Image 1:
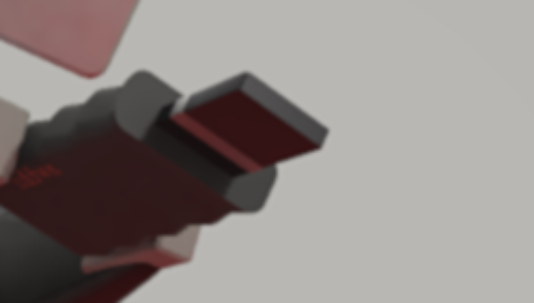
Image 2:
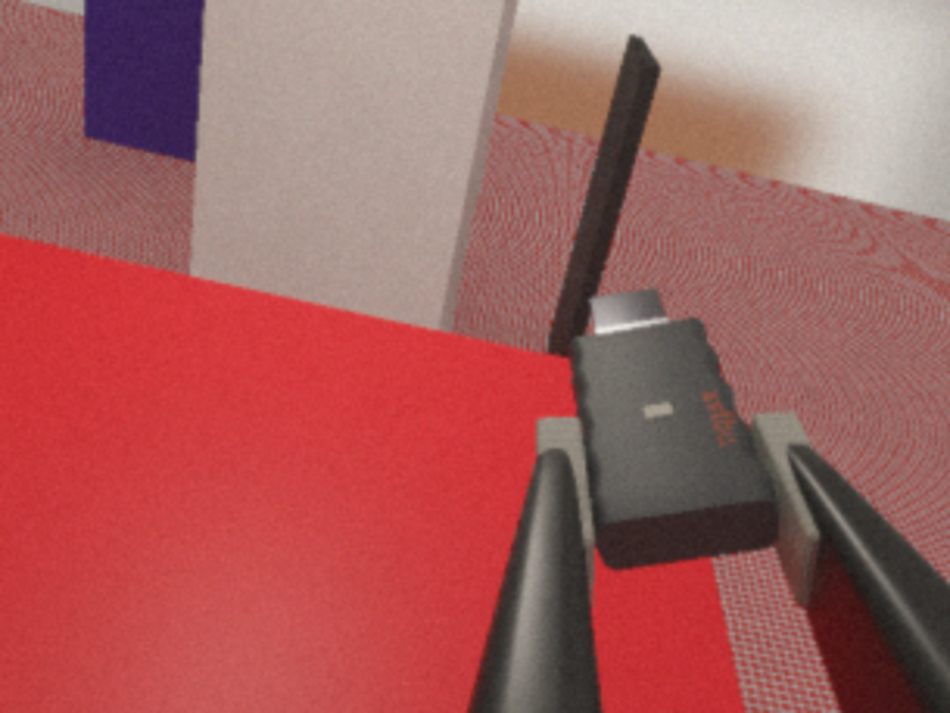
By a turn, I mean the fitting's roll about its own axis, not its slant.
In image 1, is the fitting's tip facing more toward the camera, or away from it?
Toward

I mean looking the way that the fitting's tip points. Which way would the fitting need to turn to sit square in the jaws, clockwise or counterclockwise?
Clockwise
